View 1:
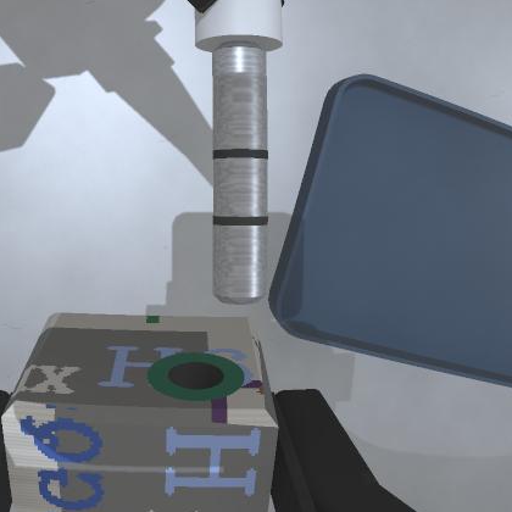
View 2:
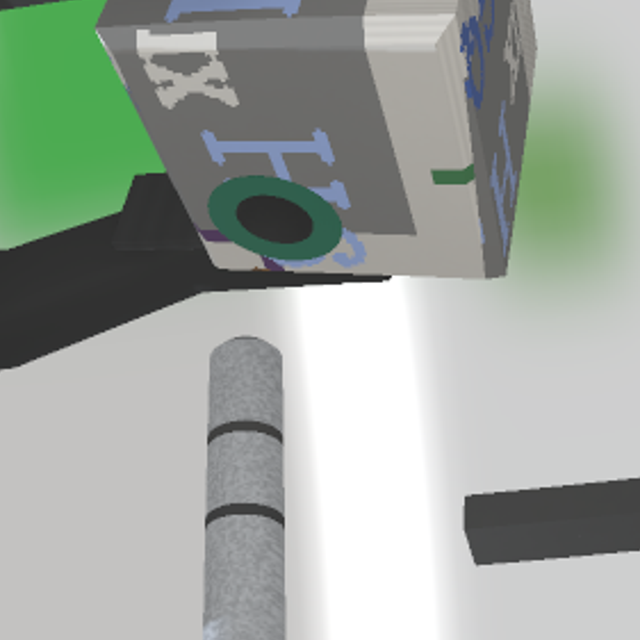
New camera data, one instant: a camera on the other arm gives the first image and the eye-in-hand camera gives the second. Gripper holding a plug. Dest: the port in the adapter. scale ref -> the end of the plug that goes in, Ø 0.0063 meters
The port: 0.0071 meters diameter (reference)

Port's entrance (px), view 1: (195, 375)
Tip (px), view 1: (239, 301)
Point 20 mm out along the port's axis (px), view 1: (200, 221)
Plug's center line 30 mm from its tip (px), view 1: (238, 45)
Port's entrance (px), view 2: (274, 219)
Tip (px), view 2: (246, 350)
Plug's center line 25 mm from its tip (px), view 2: (244, 619)
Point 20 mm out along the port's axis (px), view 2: (219, 417)
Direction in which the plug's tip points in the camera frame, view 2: [0.00, -0.83, 0.55]
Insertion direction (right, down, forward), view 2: [0.23, -0.85, 0.47]
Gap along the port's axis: 10.8 mm
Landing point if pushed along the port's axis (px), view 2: (273, 251)
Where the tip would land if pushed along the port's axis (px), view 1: (234, 381)

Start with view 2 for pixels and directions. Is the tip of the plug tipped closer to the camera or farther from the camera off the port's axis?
Farther

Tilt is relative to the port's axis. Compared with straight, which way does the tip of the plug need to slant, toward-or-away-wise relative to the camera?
Toward the camera

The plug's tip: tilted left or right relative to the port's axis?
Left

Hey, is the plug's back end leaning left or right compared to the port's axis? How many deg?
Right, 12°

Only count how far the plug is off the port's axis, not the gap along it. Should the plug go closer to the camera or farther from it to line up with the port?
Closer

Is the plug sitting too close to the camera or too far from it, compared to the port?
Too far
